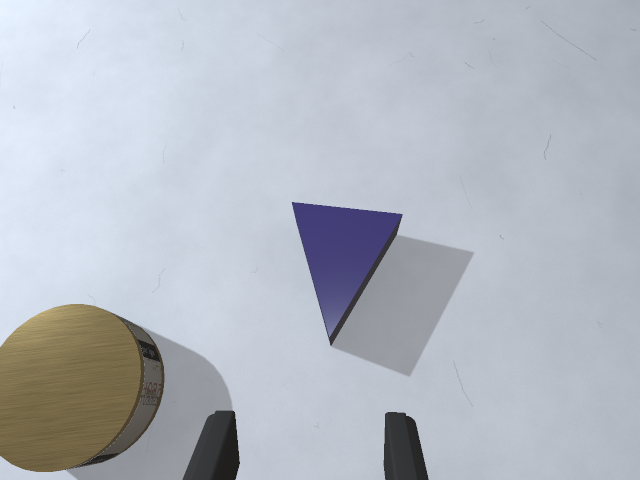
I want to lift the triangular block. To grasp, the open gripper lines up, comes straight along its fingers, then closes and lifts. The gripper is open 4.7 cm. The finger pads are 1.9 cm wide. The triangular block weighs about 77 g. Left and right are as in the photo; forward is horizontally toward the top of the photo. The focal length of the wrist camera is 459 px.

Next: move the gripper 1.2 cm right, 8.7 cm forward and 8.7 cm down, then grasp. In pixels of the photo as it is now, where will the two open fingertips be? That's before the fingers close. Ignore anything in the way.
(301, 265) and (384, 265)

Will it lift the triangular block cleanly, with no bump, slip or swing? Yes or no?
No
